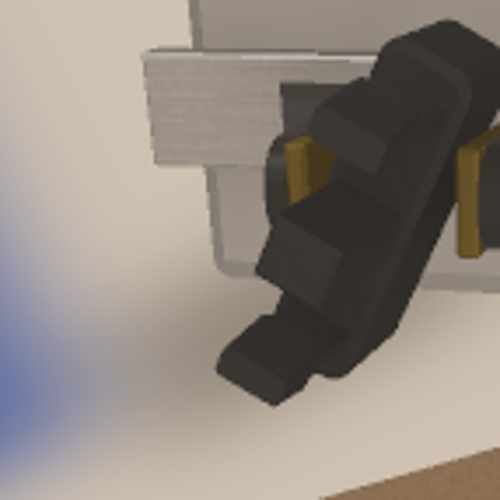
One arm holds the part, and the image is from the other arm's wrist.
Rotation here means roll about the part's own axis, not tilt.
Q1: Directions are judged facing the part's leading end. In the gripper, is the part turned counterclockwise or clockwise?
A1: Clockwise
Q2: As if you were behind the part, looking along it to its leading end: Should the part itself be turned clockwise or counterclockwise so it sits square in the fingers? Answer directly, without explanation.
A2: Clockwise
